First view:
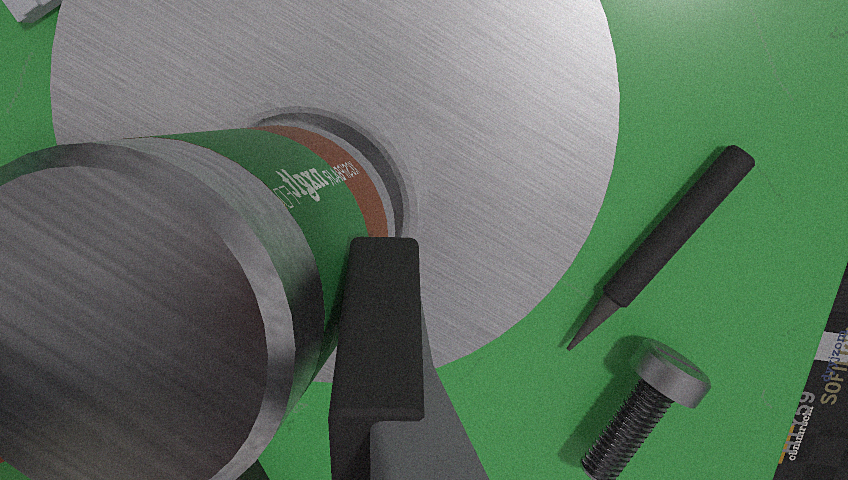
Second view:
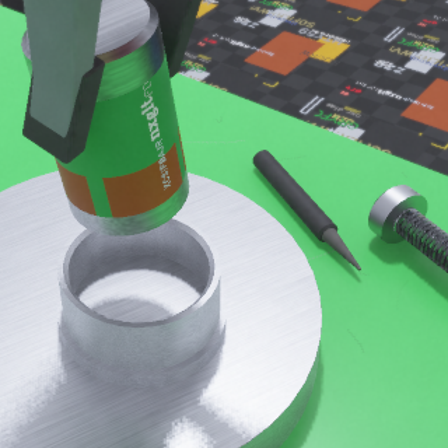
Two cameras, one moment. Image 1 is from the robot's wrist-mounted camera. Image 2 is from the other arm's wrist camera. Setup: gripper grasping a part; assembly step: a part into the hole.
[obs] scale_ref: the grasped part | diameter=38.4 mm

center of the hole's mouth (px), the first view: [302, 215]
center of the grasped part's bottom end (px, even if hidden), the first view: [297, 225]
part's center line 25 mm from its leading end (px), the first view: [249, 254]
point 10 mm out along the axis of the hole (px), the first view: [293, 227]
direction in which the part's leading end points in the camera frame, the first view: [0.12, -0.20, 0.97]
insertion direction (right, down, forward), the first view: [0.00, -0.28, 0.96]
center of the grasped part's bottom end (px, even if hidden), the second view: [129, 195]
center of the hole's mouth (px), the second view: [138, 263]
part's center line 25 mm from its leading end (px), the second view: [114, 135]
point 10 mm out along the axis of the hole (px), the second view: [136, 240]
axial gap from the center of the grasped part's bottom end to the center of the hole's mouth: 24.2 mm
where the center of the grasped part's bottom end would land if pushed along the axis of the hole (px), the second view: [133, 252]
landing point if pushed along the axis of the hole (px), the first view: [317, 198]
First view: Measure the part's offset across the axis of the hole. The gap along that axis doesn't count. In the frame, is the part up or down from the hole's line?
It's up from the line in the frame.
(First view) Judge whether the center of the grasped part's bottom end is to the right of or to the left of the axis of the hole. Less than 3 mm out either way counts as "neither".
right
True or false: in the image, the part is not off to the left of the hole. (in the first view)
True
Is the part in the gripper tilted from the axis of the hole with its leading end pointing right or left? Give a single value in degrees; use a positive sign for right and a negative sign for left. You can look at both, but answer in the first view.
6
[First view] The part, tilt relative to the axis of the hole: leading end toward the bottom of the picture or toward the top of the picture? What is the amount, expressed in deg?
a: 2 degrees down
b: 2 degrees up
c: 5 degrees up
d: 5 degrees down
d
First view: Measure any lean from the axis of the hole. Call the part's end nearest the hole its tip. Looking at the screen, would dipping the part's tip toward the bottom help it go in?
No
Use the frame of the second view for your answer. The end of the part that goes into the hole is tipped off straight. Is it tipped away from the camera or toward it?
away
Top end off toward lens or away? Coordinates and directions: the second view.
toward
